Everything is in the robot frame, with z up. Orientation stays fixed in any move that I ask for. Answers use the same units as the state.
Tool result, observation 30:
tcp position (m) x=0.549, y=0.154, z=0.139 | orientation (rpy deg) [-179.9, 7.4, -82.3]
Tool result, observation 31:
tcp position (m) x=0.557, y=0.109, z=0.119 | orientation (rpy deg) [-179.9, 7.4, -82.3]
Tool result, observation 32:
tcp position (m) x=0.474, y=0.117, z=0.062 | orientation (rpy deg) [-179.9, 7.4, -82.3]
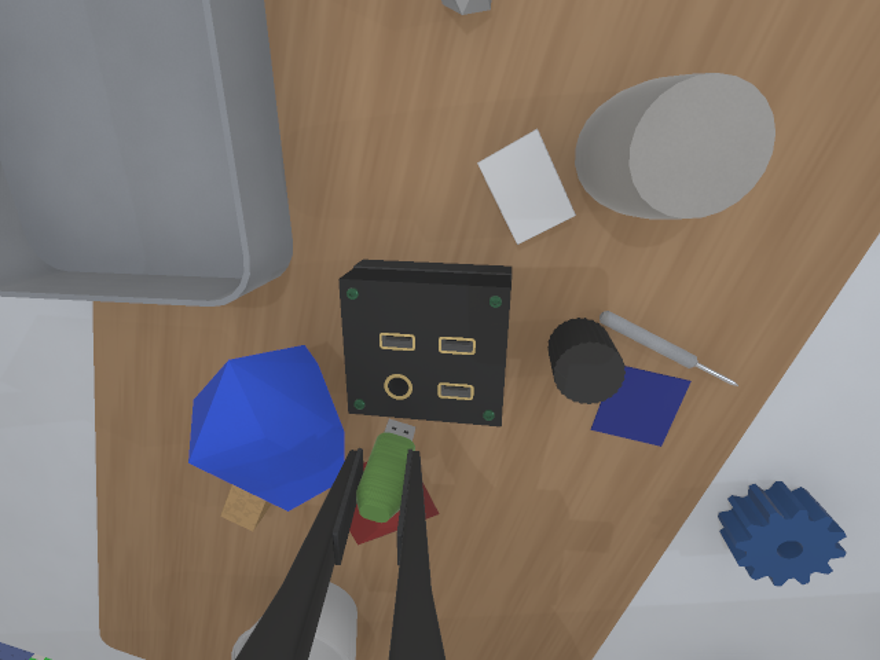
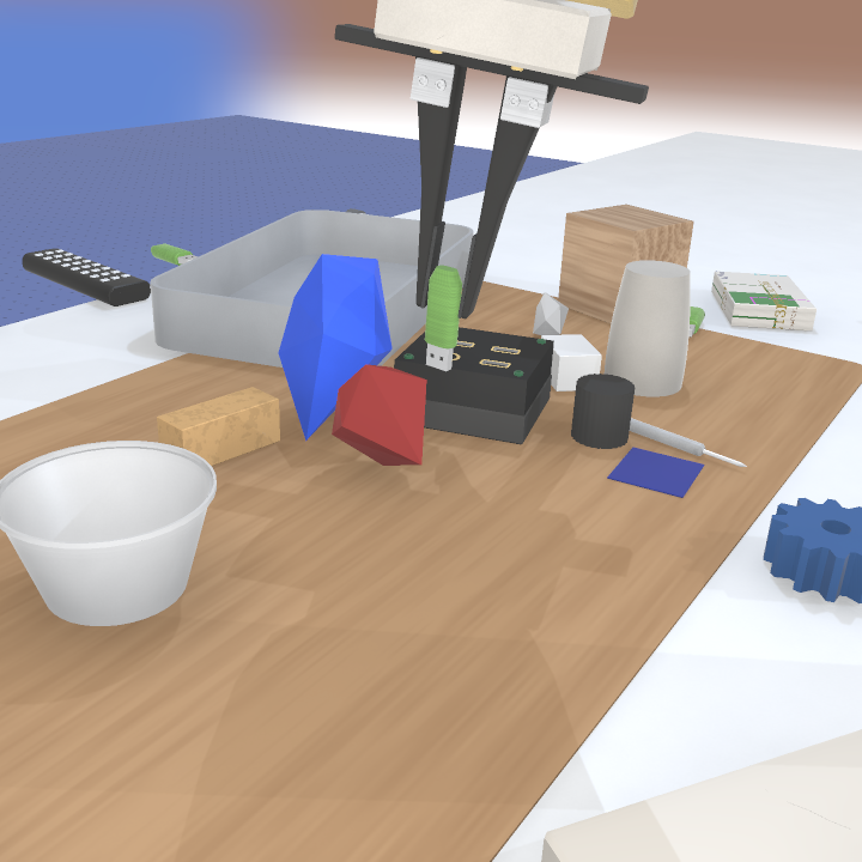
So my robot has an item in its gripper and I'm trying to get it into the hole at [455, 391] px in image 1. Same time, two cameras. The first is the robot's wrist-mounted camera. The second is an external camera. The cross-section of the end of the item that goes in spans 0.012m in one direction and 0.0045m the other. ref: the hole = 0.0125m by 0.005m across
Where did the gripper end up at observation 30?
x=0.549, y=0.154, z=0.139
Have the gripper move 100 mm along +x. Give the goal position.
x=0.574, y=0.117, z=0.062
